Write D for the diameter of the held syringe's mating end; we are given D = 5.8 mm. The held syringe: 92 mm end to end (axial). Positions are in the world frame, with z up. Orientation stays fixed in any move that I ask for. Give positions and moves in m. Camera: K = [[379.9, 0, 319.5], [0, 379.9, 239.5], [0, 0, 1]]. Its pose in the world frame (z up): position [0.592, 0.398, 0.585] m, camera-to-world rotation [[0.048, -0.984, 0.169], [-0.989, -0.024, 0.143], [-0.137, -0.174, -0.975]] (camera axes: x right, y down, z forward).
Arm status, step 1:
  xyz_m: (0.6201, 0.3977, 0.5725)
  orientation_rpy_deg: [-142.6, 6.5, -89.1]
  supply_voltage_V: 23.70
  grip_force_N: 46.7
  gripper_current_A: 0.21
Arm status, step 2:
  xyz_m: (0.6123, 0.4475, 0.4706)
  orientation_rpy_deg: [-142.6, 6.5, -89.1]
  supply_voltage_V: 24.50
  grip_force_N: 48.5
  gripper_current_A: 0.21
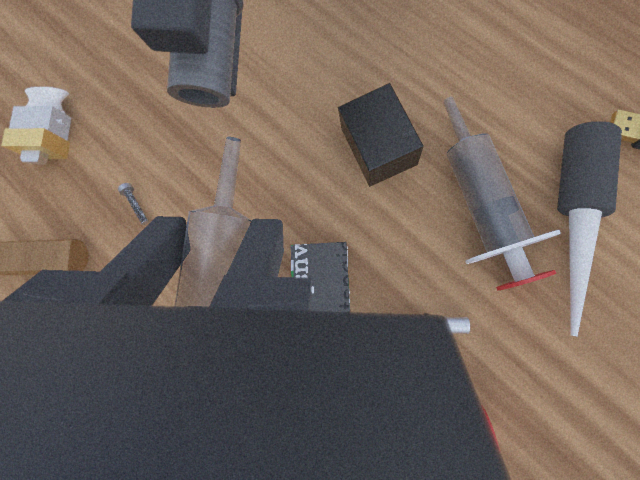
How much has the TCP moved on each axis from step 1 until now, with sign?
(-0.0078, 0.0498, -0.1019)

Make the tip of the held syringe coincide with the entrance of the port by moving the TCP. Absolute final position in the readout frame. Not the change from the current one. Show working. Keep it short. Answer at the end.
Now at (0.6123, 0.4475, 0.4706)
Move by (-0.0029, -0.0026, 0.0293)
x: 0.6123 - 0.0029 = 0.6094
y: 0.4475 - 0.0026 = 0.4449
z: 0.4706 + 0.0293 = 0.4999
Answer: (0.6094, 0.4449, 0.4999)

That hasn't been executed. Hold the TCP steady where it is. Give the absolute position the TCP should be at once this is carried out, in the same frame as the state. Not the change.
(0.6123, 0.4475, 0.4706)
